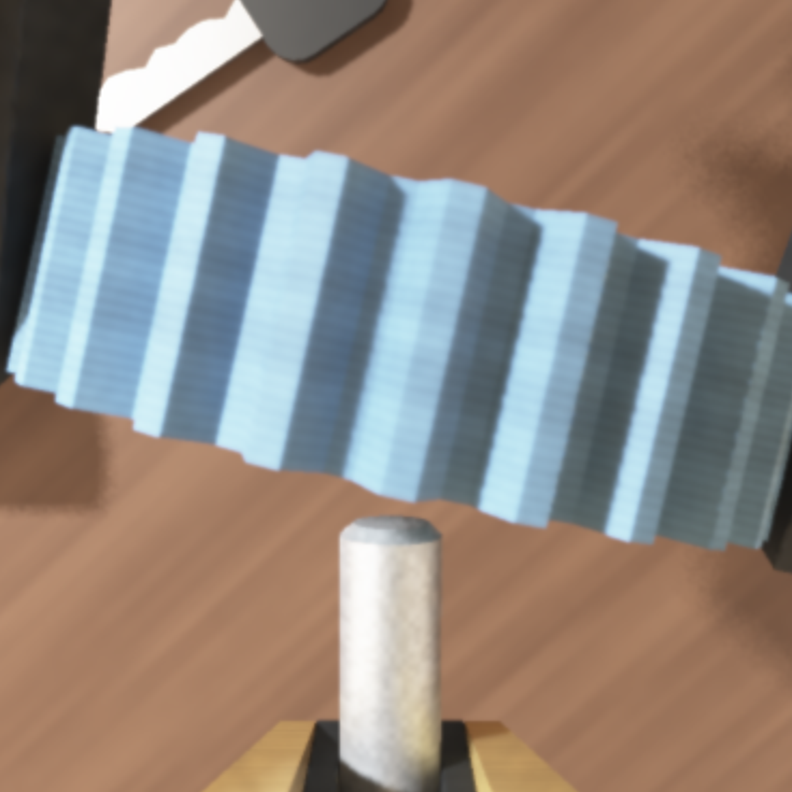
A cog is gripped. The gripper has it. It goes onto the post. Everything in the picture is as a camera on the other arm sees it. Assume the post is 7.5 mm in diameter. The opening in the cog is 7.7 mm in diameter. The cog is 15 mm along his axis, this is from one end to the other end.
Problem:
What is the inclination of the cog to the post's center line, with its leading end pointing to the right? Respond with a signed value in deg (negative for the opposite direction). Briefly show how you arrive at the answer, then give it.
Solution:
Leading end at [391, 443]
10 mm back along its center line: [422, 309]
If it were straight, that would be at [392, 305]
The difference has a component of 29.9 px to the right
At about 13.86 px/mm, that's 29.9 / 13.86 = 2.2 mm
Its rear end leans asin(2.2 / 10) = 13° that way, so its leading end points to the left
Answer: -13

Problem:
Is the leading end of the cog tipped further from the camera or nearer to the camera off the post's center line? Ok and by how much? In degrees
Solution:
nearer, 1 degree

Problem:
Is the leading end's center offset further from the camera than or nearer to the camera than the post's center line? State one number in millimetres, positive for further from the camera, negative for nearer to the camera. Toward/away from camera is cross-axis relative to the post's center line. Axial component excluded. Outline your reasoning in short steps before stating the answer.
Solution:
Leading end at [391, 443], post at [391, 522]
Gap along the axis ≈ 5.8 mm
Pushed straight on, it lands at [391, 522]
Its miss has a component of 0.3 px nearer to the camera
Scale that way ≈ 2.54 px/mm
Offset = 0.3 / 2.54 = 0.1 mm
Answer: -0.1
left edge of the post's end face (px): [353, 522]
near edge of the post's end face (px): [391, 529]
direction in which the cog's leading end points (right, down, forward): [-0.22, 0.97, 0.04]
